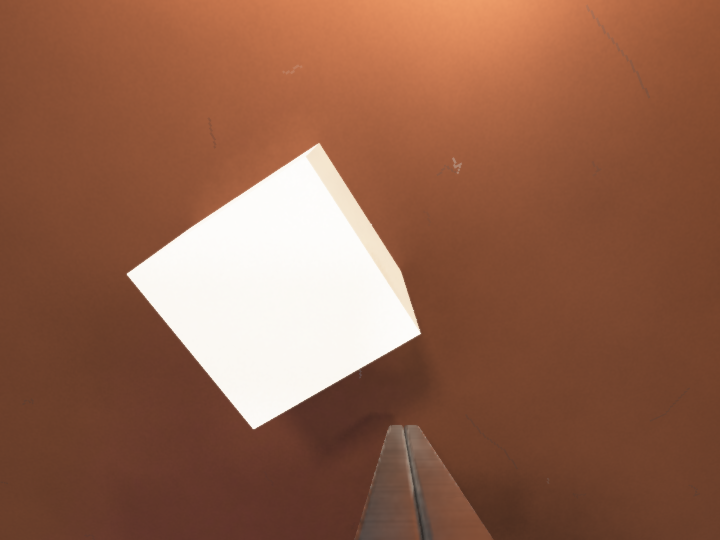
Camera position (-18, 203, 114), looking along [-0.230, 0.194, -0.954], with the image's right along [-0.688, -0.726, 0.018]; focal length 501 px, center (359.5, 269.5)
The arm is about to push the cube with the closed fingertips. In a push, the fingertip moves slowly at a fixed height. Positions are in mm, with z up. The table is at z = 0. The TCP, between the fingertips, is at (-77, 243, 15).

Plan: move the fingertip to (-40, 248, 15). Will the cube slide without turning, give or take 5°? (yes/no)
no

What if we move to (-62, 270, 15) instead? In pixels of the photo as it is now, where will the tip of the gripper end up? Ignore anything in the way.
(276, 462)
